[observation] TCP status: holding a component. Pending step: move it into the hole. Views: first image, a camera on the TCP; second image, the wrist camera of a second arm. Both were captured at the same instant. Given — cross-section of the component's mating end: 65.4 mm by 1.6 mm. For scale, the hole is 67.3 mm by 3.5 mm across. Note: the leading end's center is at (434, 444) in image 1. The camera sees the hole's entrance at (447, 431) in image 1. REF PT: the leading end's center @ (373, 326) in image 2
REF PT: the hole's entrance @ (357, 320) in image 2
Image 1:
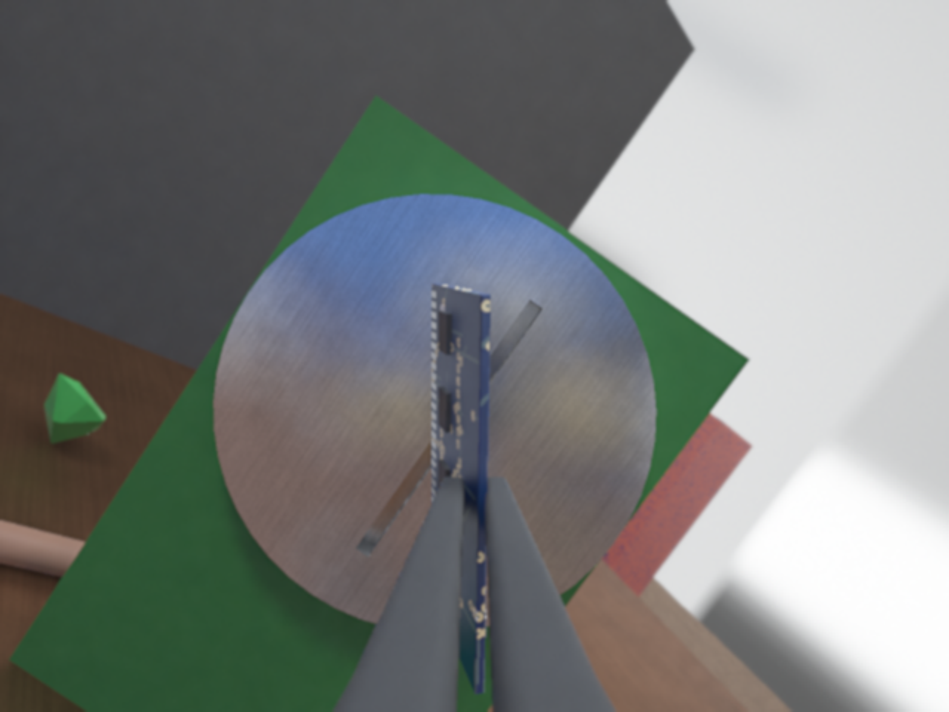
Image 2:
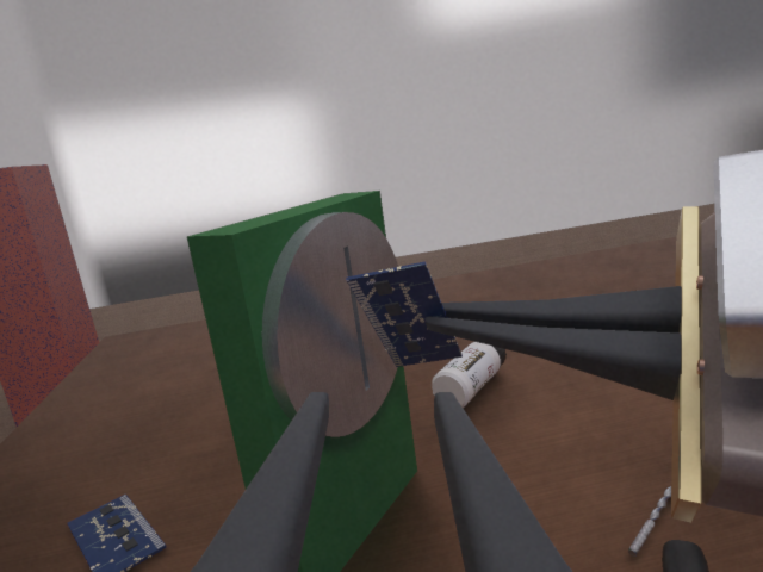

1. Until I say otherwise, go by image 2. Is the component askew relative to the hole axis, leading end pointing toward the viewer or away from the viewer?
Toward
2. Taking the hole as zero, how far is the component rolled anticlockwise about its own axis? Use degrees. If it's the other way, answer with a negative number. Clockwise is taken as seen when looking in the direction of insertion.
+35
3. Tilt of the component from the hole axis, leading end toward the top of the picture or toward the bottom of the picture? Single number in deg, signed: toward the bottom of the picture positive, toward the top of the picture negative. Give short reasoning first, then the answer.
Leading end at (373, 326)
30 mm back along its center line: (440, 314)
If it were straight, that would be at (436, 330)
The difference has a component of 16.5 px toward the top of the picture
At about 2.42 px/mm, that's 16.5 / 2.42 = 6.8 mm
Its back end leans asin(6.8 / 30) = 13° that way, so its leading end points toward the bottom of the picture
Final answer: +13
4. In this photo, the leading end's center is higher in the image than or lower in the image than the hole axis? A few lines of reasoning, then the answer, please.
Leading end at (373, 326), hole at (357, 320)
Gap along the axis ≈ 8.8 mm
Pushed straight in, it lands at (356, 325)
Its miss has a component of 4.6 px toward the bottom of the picture
Scale that way ≈ 2.26 px/mm
Offset = 4.6 / 2.26 = 2.0 mm
Final answer: Lower
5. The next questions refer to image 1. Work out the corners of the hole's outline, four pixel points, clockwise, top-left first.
(529, 299), (543, 308), (368, 557), (355, 548)
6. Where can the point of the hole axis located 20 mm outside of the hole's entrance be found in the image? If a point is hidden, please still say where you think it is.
(439, 453)
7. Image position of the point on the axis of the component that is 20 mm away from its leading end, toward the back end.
(461, 478)
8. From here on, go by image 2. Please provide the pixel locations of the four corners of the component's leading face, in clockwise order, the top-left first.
(347, 279), (395, 362), (395, 365), (346, 282)
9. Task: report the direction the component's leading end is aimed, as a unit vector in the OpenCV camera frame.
[-0.95, 0.18, 0.26]
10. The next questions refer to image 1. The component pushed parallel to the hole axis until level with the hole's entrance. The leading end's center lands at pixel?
(438, 435)
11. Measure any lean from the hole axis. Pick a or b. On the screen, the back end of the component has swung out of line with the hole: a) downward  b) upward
a
